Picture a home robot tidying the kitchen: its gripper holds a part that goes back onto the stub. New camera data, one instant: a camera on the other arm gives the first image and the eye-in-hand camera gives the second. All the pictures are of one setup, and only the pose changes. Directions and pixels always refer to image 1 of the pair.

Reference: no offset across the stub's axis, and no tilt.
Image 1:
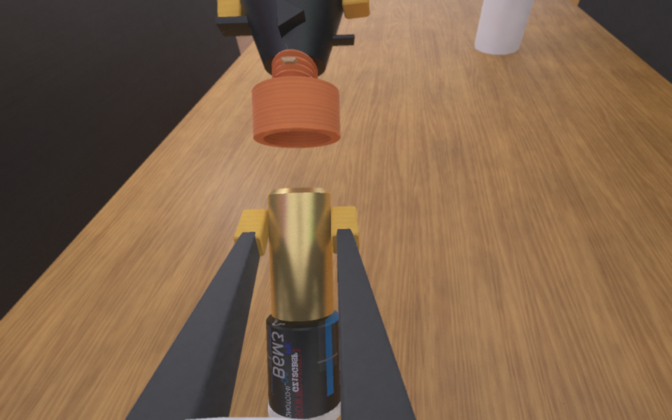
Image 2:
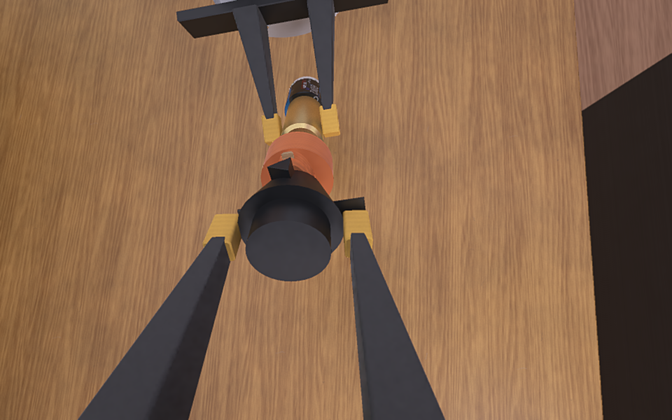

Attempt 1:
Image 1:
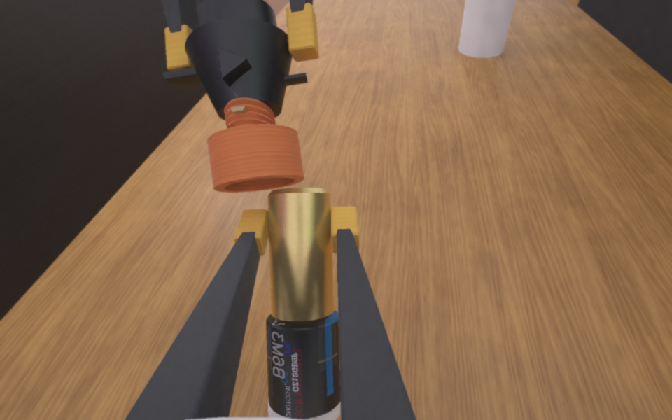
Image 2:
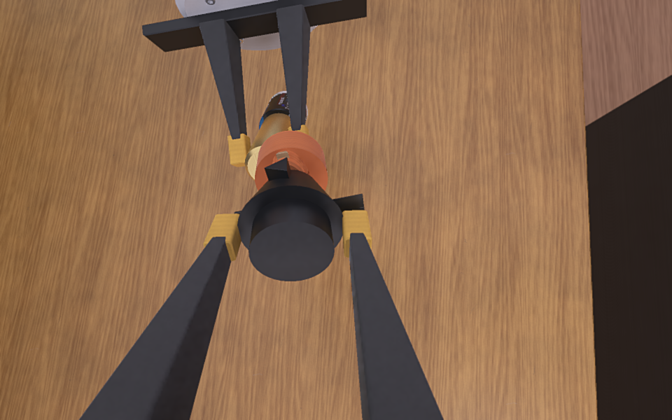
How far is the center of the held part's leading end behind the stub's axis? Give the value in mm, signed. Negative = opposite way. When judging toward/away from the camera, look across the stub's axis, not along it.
-0.9

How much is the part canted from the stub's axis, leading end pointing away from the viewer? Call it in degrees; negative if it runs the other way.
-3
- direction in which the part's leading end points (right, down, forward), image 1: [0.15, 0.99, -0.04]

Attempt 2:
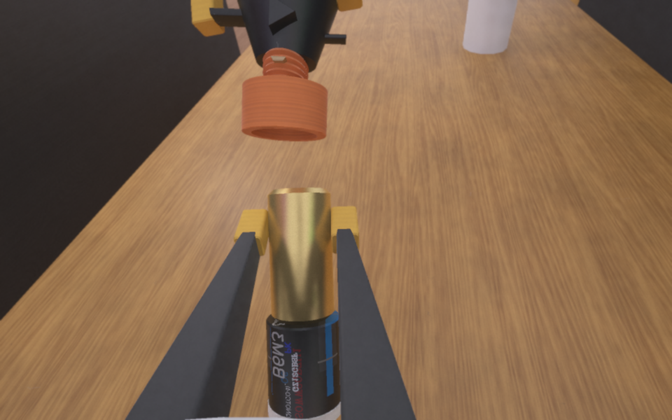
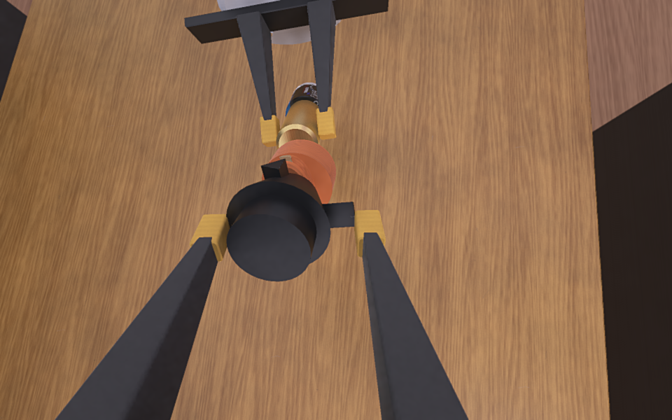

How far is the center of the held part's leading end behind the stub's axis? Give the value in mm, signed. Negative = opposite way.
5.0

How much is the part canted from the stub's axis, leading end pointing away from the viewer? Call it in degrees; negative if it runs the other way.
4
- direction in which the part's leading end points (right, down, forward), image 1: [-0.04, 1.00, 0.06]
